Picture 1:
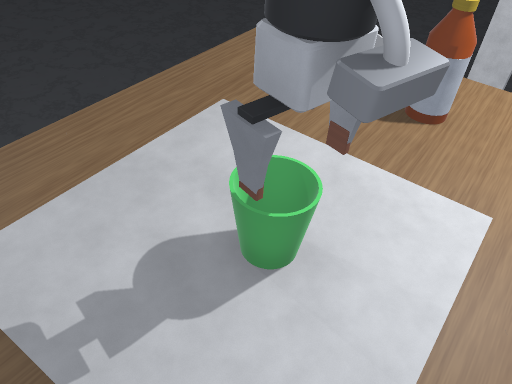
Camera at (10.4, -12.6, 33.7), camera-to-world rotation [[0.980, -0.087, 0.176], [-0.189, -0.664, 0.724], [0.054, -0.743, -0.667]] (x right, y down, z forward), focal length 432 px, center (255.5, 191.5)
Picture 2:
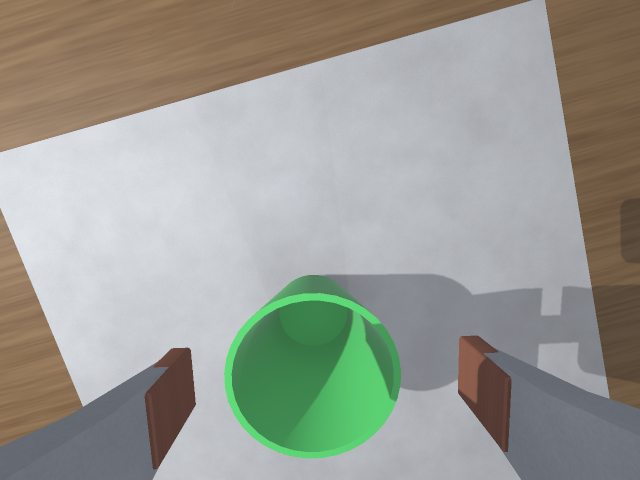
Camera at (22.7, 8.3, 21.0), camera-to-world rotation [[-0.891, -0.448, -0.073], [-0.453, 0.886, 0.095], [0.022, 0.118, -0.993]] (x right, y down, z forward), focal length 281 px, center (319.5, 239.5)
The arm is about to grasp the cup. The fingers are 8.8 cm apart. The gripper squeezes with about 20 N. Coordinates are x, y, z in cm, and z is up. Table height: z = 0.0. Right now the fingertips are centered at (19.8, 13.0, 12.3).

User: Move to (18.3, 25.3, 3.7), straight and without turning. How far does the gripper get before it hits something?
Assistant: About 6.6 cm
